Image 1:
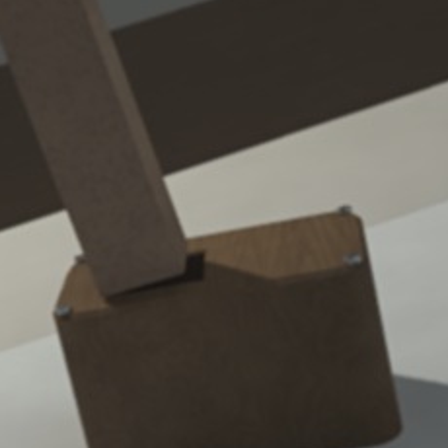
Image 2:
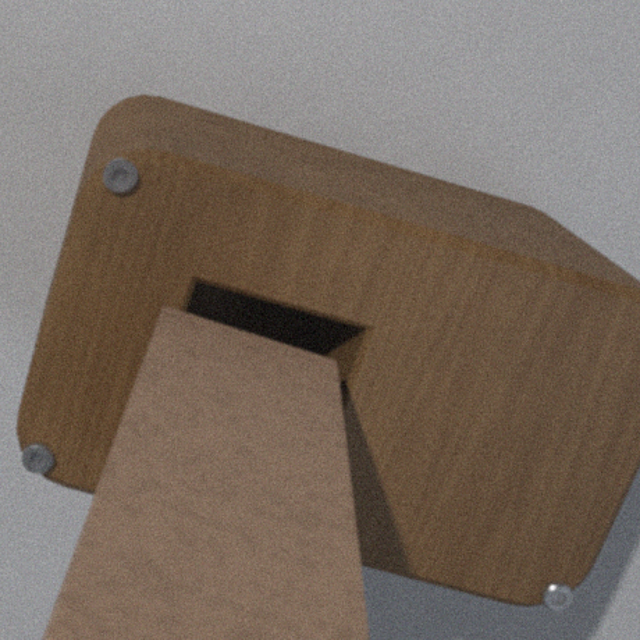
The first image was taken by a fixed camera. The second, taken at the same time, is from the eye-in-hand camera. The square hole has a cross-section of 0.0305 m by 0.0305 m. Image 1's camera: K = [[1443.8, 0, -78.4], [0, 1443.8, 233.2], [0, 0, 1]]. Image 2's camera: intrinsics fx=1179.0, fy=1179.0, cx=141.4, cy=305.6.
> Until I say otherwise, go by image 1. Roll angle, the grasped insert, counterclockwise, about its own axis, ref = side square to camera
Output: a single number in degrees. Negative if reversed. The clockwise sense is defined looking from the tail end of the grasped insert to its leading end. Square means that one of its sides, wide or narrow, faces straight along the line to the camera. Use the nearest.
-11

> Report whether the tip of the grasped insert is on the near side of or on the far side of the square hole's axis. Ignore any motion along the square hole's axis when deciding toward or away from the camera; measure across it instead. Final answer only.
near side

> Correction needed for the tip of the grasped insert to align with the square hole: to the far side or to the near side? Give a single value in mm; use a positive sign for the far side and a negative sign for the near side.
4.1

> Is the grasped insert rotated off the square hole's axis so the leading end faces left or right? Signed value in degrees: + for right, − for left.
7

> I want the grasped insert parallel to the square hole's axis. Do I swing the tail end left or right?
right

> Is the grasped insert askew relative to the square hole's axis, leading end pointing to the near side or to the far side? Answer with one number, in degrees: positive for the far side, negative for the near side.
-1
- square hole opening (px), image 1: (160, 271)
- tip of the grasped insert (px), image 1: (145, 270)
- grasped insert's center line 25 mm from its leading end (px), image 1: (120, 206)
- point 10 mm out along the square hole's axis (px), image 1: (154, 245)
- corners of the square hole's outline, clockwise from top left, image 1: (122, 265), (204, 250), (201, 279), (114, 294)
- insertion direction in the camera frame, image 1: [0.26, 0.93, 0.26]
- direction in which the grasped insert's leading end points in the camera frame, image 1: [0.38, 0.90, 0.23]
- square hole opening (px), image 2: (254, 387)
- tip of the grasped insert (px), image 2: (222, 413)
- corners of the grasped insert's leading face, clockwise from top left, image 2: (163, 305), (336, 360), (278, 516), (113, 463)
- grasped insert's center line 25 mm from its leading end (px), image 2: (213, 474)
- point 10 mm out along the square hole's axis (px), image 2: (260, 410)
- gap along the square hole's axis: 3.3 mm
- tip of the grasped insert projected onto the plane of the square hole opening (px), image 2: (220, 405)
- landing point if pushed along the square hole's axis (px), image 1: (147, 278)

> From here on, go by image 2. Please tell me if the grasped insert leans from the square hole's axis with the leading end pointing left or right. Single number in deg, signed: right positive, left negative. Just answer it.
6

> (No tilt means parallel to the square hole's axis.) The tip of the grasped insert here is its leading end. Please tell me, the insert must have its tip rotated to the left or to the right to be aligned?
To the left.

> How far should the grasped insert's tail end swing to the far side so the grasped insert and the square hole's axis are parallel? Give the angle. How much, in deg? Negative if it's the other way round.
3

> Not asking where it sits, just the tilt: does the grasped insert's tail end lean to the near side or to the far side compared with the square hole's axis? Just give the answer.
near side

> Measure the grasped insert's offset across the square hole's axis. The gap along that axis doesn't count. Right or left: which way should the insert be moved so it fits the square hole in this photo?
right
